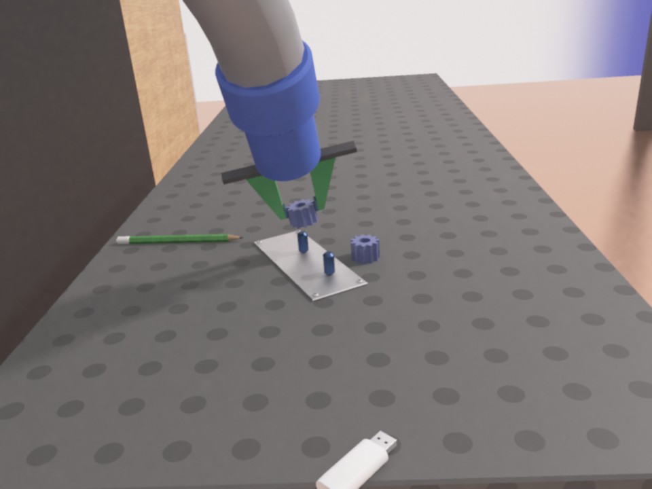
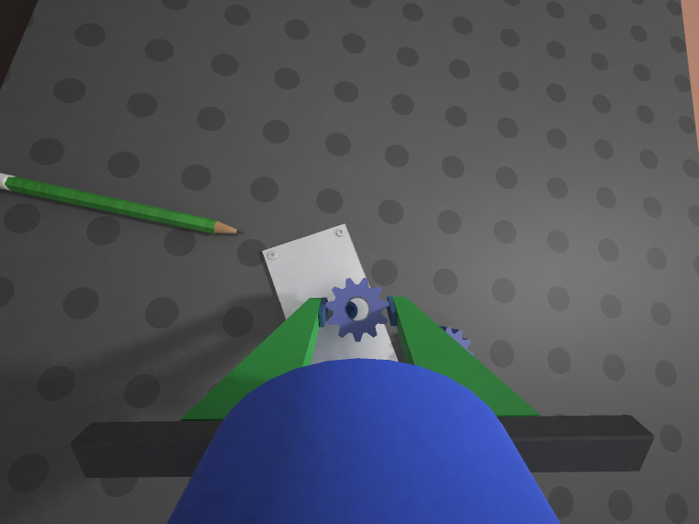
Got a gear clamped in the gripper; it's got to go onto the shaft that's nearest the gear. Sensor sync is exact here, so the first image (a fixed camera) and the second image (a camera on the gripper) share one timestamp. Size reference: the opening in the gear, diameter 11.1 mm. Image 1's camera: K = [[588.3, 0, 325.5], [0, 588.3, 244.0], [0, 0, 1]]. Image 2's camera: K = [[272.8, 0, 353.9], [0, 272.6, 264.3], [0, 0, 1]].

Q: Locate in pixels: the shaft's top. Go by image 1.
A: (302, 232)
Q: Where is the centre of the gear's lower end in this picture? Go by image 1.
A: (304, 222)
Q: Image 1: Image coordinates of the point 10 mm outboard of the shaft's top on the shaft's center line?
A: (301, 222)
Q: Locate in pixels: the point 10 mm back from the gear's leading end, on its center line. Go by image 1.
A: (302, 213)
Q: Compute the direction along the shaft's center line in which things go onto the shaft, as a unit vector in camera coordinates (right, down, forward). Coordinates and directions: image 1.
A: [0.06, 0.91, 0.42]
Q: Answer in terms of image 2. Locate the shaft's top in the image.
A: (348, 310)
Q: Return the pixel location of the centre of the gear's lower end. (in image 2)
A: (357, 309)
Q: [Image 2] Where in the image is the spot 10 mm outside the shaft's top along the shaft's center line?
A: (350, 310)
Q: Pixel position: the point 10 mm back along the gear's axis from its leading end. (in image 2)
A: (357, 309)
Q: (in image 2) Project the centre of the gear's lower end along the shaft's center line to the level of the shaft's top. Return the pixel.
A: (354, 309)
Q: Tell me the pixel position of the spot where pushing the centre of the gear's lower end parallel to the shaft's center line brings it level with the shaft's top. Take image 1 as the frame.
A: (305, 231)
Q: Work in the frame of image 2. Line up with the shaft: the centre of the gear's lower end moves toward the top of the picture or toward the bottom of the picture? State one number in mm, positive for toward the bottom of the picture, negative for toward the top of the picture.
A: 0.8
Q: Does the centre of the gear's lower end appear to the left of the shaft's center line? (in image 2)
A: no
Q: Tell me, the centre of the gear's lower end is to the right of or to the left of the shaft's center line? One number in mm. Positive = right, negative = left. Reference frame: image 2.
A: 3.2
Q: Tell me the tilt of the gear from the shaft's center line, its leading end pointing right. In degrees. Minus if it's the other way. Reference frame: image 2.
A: 9
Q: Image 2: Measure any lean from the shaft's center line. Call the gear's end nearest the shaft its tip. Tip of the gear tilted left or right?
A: Right
